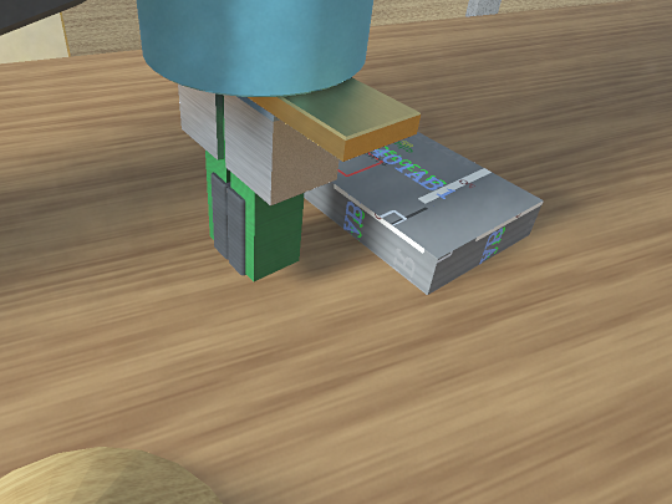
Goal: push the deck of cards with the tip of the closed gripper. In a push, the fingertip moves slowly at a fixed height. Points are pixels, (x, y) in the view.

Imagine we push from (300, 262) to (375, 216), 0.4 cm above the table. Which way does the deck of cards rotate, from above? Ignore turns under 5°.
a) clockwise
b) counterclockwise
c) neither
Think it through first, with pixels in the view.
In the view, it goes mostly right.
The center of mass is at (403, 190). Projected to the push's height, it's at (401, 198).
The push's line passes through the center of mass.
Pushing right, through the center of mass, slides it with almost no turn.
Answer: c
